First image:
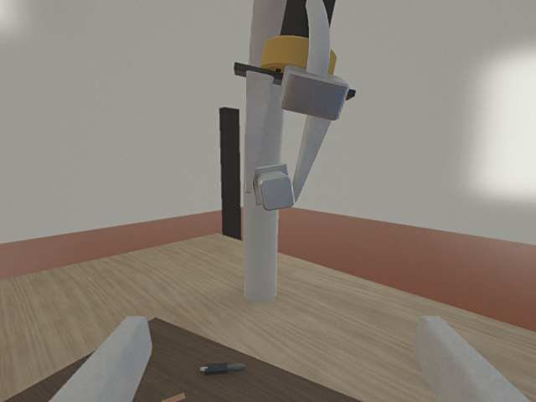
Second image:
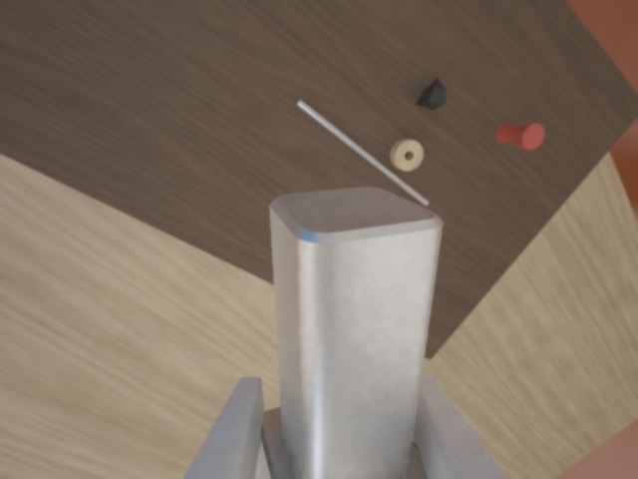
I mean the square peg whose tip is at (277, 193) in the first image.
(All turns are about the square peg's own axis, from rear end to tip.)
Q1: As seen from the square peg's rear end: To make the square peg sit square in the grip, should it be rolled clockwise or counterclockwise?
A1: counterclockwise
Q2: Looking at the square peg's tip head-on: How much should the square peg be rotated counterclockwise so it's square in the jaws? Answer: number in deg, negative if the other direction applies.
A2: -21
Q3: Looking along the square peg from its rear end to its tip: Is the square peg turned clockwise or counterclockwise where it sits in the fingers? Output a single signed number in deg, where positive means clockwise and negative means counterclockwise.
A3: 21
